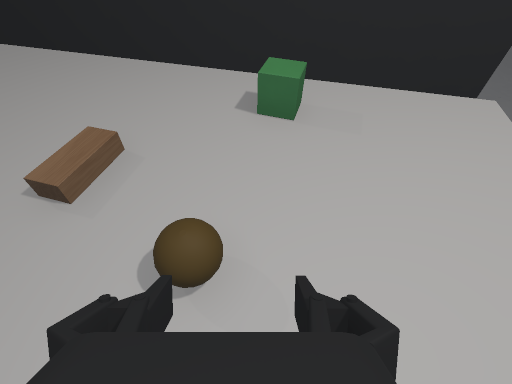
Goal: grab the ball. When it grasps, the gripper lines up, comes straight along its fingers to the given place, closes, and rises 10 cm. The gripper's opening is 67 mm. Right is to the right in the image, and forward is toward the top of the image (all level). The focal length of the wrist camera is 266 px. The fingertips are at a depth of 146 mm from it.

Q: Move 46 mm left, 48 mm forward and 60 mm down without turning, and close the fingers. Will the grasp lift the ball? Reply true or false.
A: true

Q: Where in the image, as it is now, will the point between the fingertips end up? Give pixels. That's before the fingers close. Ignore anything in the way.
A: (185, 265)
